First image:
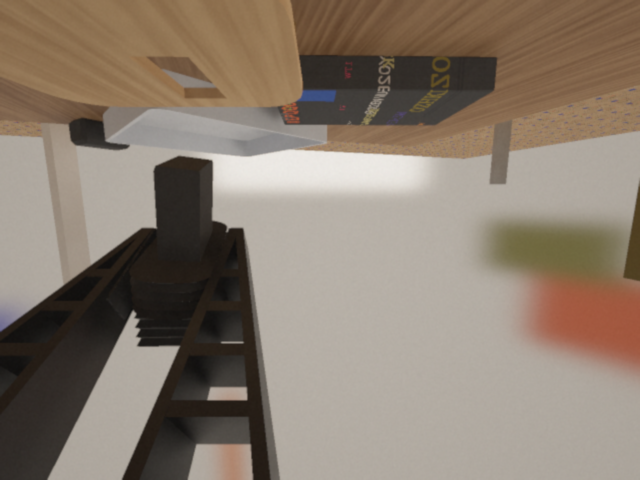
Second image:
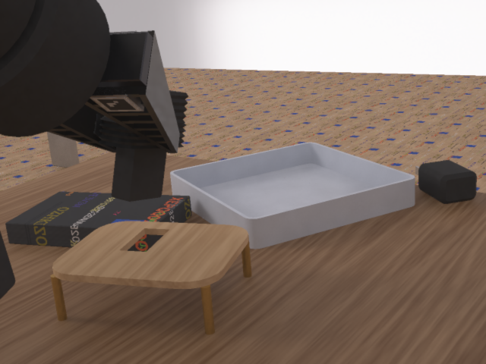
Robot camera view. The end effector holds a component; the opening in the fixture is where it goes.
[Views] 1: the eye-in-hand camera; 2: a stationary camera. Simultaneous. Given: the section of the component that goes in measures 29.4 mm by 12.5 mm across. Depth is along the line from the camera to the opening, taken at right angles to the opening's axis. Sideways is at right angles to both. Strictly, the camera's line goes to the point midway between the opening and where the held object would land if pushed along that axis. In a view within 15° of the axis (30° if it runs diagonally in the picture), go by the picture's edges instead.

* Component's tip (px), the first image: (187, 162)
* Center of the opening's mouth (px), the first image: (186, 81)
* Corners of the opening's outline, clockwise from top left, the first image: (128, 56), (187, 56), (226, 98), (184, 98)
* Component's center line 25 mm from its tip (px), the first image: (188, 231)
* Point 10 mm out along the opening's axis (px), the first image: (188, 112)
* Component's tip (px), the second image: (136, 197)
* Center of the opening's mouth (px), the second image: (145, 239)
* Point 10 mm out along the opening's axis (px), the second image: (143, 223)
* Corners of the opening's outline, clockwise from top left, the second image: (119, 250), (144, 228), (169, 229), (146, 251)
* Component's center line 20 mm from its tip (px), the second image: (140, 162)
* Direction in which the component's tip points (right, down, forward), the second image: [-0.13, 0.98, 0.15]
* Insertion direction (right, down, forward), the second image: [0.08, 0.95, 0.30]
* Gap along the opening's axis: 26.7 mm
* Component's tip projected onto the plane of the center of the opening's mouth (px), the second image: (142, 241)
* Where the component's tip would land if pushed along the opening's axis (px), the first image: (182, 77)
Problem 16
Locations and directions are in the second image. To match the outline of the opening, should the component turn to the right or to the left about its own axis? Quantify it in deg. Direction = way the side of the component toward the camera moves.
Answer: 13° right
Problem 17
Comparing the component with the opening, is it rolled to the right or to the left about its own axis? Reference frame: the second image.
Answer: Left
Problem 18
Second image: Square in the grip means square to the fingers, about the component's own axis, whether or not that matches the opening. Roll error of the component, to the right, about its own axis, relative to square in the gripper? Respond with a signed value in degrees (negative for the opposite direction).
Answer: -12
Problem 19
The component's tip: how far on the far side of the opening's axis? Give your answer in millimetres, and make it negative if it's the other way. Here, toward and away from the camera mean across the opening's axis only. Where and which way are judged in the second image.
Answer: -2.8
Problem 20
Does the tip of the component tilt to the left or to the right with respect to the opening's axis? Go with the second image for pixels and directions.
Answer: Left
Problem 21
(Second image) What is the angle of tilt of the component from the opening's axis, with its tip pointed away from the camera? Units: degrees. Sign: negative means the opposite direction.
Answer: -7
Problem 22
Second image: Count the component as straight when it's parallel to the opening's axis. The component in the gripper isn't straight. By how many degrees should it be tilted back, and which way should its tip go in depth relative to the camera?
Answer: 7°, tip away from the camera
